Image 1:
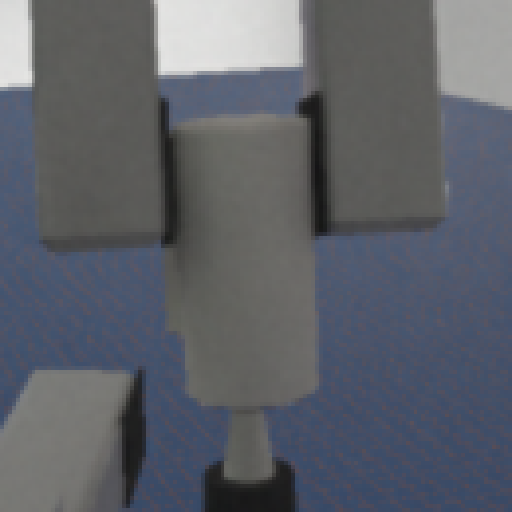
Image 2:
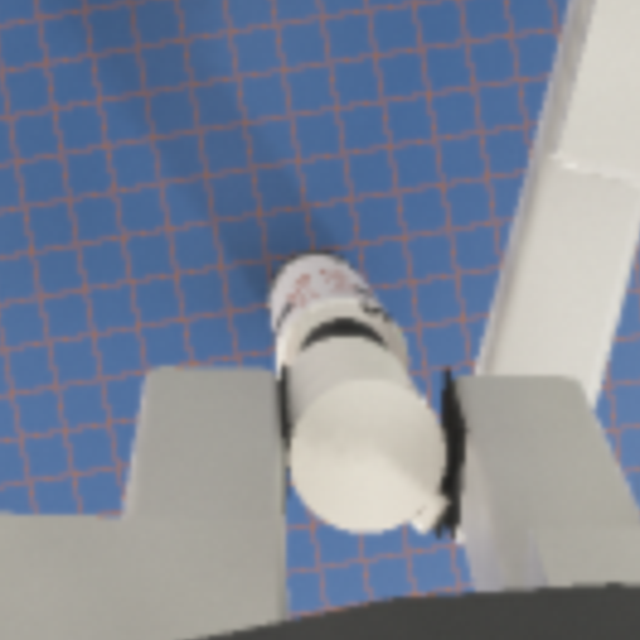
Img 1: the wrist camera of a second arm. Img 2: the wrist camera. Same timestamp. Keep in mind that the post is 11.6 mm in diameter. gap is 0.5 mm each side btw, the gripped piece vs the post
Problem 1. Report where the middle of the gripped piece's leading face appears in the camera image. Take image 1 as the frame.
(252, 388)
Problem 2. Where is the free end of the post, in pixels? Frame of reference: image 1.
(247, 408)
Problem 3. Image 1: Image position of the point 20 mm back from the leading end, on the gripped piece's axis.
(244, 214)
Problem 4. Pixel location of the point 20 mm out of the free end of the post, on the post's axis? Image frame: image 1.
(242, 235)
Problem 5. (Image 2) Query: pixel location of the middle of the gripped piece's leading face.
(345, 400)
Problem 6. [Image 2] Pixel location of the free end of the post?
(353, 386)
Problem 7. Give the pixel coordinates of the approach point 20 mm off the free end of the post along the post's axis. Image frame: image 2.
(364, 415)
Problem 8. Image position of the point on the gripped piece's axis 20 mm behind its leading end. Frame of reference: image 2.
(359, 435)
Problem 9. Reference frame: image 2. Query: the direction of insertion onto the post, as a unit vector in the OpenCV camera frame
[-0.05, -0.15, 0.99]
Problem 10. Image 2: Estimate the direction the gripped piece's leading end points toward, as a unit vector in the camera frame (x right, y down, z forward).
[-0.06, -0.17, 0.98]
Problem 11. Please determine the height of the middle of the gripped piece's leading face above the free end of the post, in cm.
0.2 cm
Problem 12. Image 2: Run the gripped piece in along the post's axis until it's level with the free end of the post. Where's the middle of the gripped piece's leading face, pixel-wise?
(344, 398)
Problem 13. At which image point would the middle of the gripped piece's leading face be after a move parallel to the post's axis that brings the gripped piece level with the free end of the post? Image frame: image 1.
(253, 404)
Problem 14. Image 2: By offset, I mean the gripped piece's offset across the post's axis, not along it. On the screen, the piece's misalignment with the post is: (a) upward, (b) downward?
(b) downward
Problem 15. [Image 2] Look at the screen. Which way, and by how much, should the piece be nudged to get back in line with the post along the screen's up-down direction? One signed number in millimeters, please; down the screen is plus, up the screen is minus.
-1 mm
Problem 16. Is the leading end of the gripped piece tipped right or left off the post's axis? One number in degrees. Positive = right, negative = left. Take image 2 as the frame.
-1
